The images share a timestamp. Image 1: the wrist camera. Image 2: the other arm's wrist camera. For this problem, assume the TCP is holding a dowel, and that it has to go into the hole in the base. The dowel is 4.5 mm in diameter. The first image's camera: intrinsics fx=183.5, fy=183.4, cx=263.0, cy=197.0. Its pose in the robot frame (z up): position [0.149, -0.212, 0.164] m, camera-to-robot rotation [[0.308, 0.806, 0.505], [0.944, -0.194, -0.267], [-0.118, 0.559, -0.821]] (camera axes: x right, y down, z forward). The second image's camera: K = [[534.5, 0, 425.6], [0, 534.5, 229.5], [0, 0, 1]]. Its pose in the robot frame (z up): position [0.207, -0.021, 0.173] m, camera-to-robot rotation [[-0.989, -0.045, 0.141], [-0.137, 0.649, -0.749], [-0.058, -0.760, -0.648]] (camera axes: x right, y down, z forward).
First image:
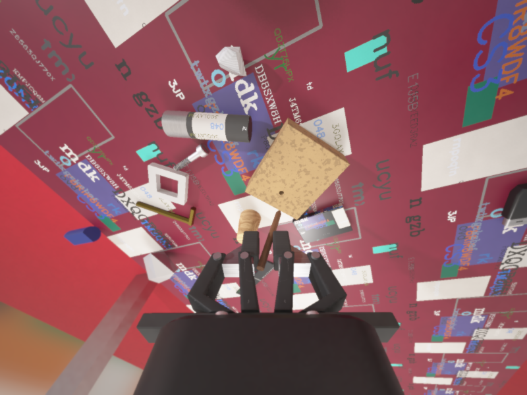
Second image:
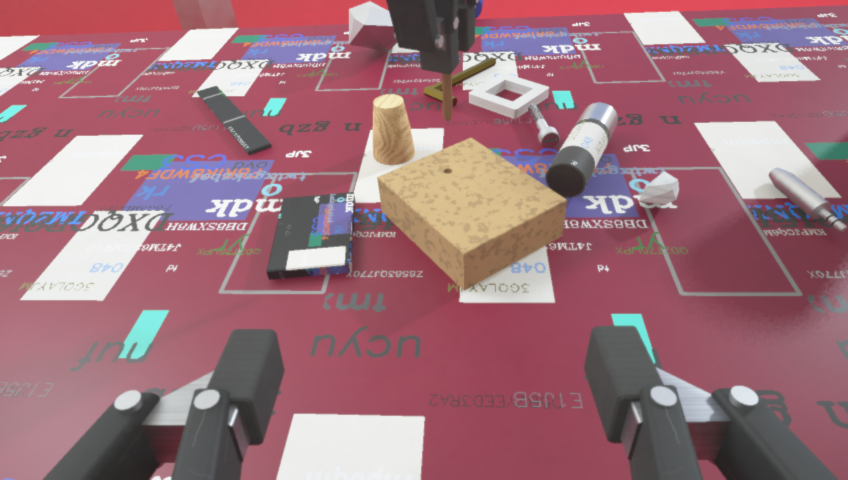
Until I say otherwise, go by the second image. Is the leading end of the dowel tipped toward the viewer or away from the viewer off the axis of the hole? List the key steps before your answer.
If it were straight, the dowel would be seen about 61° from end-on
It's seen about 71° from end-on
Its tail end leans 71 - 61 = 10° away from the viewer, so its leading end points toward the viewer
So: Toward
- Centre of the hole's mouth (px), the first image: [281, 192]
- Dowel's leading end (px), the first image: [279, 211]
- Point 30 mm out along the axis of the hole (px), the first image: [279, 213]
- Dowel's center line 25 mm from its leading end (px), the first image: [271, 234]
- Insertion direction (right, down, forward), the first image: [0.12, -0.56, 0.82]
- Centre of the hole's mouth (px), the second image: [447, 170]
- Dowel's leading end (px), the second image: [447, 120]
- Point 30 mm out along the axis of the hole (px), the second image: [445, 116]
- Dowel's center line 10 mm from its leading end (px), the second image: [447, 99]
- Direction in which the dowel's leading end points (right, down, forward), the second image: [0.03, 0.86, 0.51]
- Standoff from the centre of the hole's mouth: 27.9 mm
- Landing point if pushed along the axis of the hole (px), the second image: [449, 170]
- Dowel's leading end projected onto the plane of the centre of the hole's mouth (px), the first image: [280, 192]
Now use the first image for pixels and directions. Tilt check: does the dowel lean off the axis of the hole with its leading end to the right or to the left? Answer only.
Right
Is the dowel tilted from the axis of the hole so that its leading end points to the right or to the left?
Right
